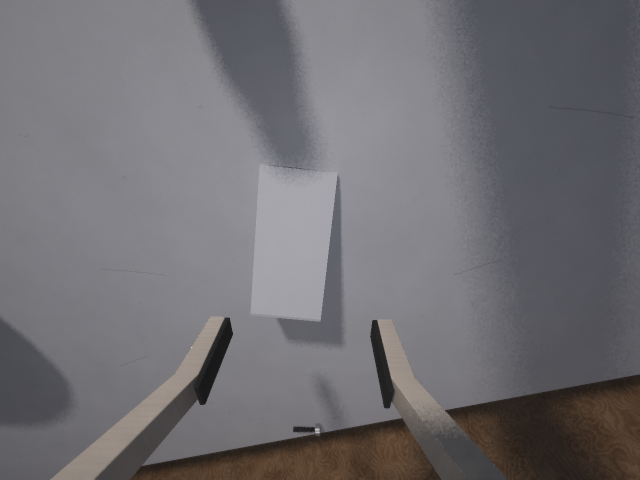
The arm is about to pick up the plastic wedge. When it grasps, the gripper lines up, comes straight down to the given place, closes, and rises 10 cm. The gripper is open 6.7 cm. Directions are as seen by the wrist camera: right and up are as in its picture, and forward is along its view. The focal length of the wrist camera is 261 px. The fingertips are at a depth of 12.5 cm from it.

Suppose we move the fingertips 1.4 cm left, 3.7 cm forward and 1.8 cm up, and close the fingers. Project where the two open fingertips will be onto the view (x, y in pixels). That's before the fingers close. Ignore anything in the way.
(230, 276) and (337, 278)

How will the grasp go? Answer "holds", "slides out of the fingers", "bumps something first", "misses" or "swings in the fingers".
misses

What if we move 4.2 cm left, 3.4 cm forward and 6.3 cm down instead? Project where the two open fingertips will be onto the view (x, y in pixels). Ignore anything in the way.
(181, 410) and (290, 412)

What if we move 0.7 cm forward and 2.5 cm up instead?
(236, 271) and (368, 273)
